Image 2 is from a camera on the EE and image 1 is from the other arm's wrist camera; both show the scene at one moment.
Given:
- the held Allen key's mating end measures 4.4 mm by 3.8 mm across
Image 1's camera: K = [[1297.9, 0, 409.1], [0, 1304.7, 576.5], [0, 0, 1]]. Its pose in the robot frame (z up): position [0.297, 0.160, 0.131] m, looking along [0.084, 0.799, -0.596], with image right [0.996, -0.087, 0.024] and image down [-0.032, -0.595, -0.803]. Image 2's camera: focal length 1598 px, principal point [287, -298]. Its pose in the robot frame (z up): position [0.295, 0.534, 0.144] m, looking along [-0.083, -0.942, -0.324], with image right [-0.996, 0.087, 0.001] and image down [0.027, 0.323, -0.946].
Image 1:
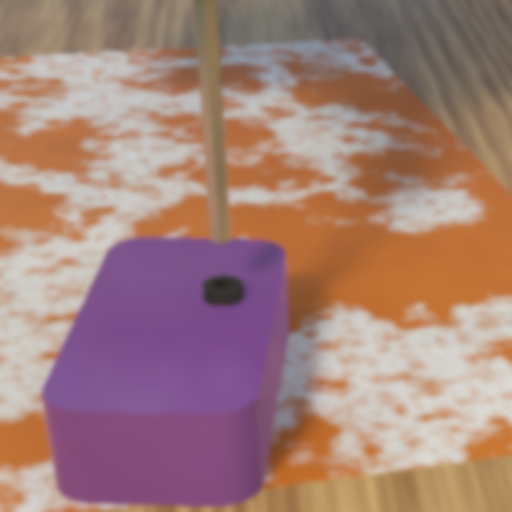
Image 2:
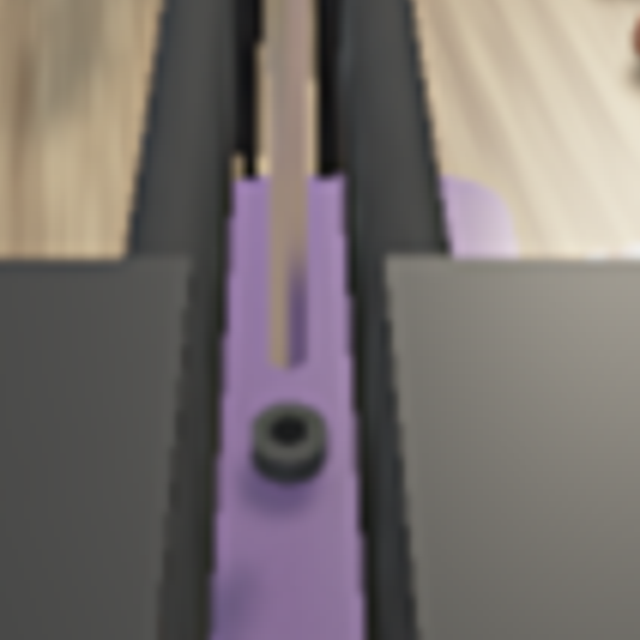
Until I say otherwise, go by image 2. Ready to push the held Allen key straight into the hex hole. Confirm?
Yes. It's lined up and straight, so guide it straight in.
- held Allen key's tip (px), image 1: [220, 240]
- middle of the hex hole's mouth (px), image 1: [222, 283]
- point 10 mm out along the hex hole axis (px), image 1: [219, 235]
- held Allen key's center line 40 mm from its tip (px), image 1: [206, 24]
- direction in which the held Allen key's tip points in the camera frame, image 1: [-0.03, 0.80, 0.60]
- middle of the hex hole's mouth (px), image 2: [289, 430]
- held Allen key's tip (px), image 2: [287, 357]
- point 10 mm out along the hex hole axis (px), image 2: [289, 349]
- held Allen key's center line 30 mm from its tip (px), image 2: [287, 95]
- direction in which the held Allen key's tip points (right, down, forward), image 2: [0.00, 0.95, 0.32]
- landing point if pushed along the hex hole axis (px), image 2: [287, 430]
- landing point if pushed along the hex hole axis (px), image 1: [223, 283]
